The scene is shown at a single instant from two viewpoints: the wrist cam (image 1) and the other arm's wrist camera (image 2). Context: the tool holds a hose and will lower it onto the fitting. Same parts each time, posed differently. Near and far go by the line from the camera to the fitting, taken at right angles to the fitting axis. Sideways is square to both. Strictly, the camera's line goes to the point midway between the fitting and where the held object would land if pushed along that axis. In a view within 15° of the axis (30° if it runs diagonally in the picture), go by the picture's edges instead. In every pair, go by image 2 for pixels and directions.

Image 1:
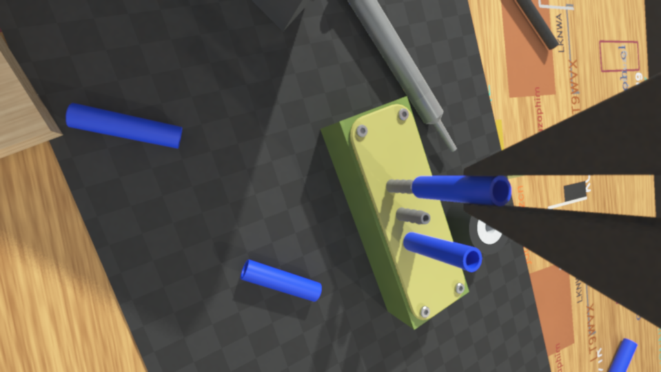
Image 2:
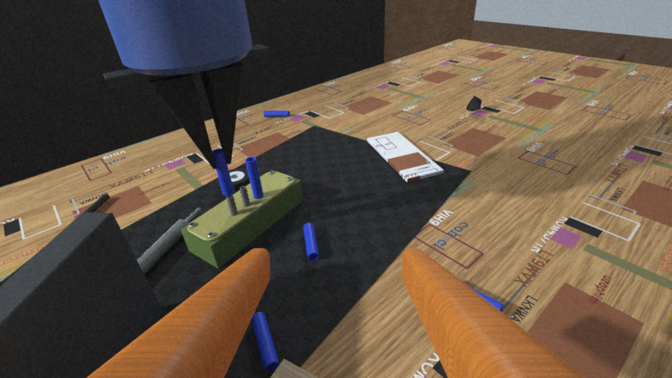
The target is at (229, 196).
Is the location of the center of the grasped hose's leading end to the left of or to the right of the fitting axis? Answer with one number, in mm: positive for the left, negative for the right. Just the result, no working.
0.0
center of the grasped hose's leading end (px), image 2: (228, 193)
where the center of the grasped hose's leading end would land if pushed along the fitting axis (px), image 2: (229, 196)
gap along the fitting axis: 3.0 mm

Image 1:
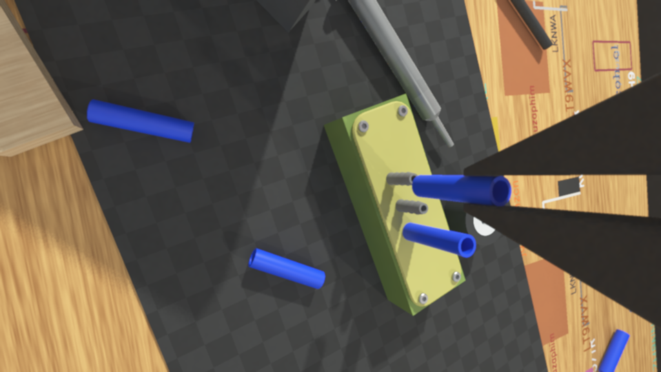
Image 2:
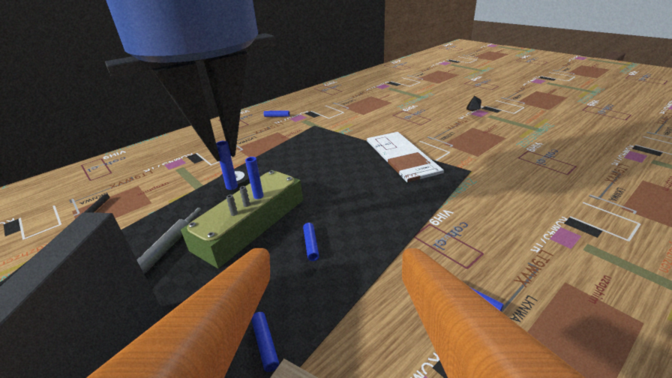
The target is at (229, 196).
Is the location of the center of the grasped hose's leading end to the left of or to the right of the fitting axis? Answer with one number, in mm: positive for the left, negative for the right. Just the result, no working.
-3.4
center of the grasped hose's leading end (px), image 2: (232, 186)
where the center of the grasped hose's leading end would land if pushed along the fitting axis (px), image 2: (234, 197)
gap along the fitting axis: 9.9 mm

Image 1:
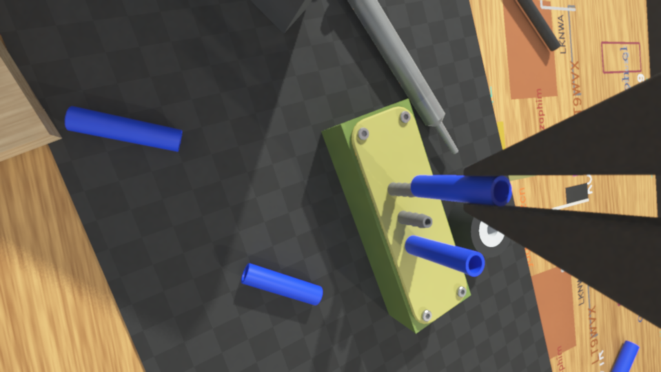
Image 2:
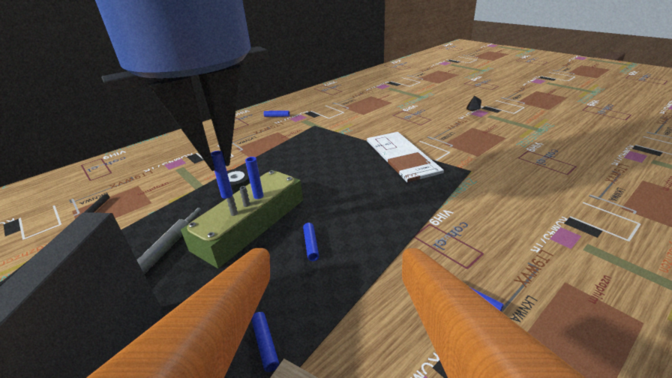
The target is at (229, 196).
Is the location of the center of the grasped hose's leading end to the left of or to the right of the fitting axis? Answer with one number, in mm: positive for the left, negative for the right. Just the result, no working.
1.5
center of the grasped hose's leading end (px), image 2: (227, 195)
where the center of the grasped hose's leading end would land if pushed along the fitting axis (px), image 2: (227, 197)
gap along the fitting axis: 1.8 mm

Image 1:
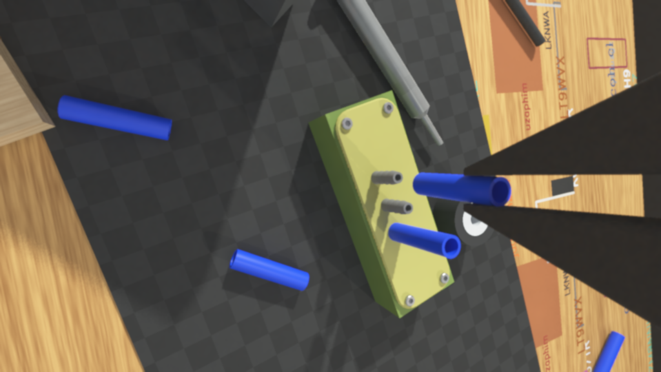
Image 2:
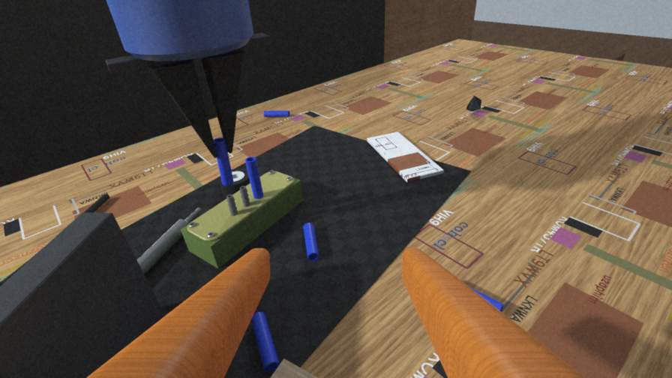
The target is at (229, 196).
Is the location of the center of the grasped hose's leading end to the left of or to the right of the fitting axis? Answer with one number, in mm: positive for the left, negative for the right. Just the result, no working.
-1.5
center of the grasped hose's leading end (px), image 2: (228, 182)
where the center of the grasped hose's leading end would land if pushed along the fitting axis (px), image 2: (230, 192)
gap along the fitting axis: 9.0 mm

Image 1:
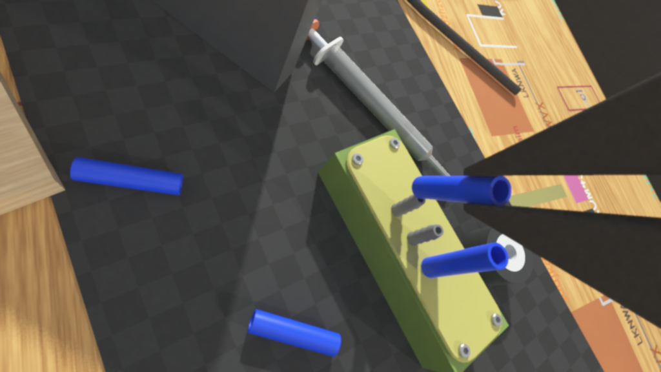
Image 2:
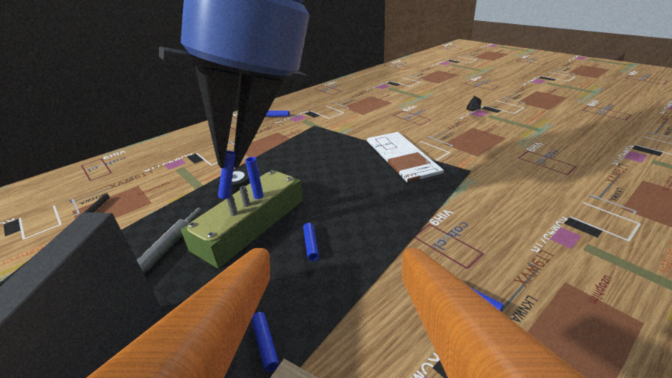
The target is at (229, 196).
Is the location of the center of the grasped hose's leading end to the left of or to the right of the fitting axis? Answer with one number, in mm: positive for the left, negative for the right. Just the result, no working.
4.1
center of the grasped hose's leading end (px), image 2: (223, 196)
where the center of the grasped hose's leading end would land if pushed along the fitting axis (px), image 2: (224, 198)
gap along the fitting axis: 1.5 mm

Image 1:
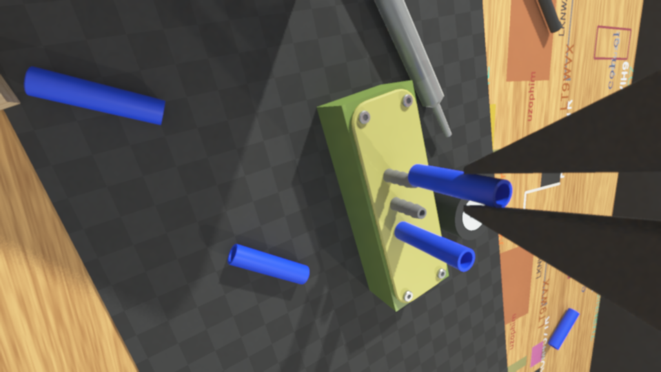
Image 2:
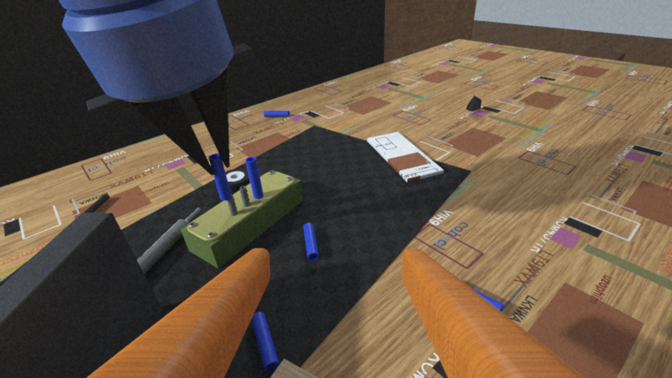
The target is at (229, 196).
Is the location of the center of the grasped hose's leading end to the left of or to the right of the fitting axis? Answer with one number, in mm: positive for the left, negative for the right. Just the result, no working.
2.7
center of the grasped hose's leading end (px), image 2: (226, 197)
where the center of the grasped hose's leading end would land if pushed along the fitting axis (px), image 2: (226, 197)
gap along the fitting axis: 0.1 mm
